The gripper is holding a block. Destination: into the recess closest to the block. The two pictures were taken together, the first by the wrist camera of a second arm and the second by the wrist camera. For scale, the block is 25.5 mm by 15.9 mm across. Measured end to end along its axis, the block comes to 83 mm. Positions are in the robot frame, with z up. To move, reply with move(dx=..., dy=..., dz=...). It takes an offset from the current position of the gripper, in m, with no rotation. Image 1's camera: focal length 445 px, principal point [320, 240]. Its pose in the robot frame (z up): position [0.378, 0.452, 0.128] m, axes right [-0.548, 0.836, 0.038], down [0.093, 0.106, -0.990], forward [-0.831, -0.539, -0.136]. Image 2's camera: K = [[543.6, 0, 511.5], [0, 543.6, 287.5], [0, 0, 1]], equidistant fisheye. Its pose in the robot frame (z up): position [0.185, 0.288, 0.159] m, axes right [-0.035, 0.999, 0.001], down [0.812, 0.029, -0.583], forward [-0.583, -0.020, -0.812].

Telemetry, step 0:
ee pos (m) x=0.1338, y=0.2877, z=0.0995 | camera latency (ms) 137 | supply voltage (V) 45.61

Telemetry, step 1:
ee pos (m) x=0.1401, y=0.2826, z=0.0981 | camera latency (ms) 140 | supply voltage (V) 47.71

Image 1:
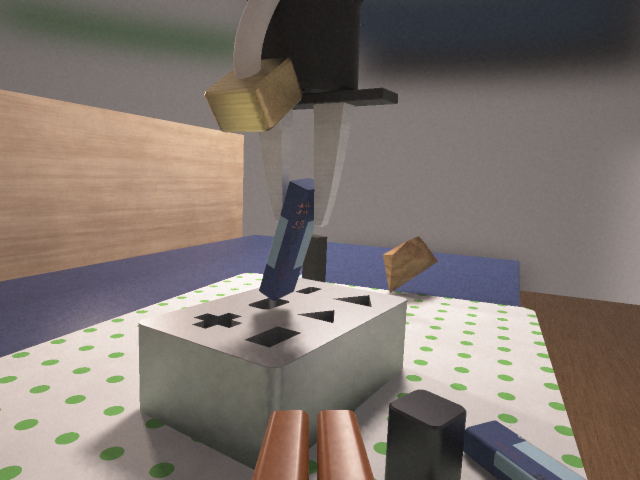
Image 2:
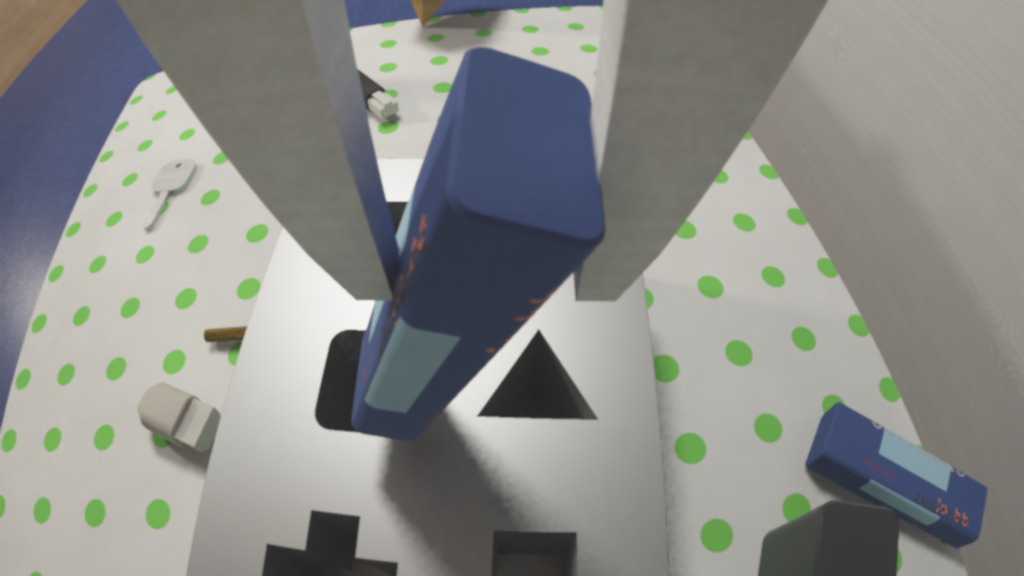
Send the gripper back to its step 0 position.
move(dx=-0.0063, dy=0.0051, dz=0.0014)
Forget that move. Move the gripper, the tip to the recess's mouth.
move(dx=-0.0072, dy=-0.0125, dz=-0.0130)
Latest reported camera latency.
140 ms
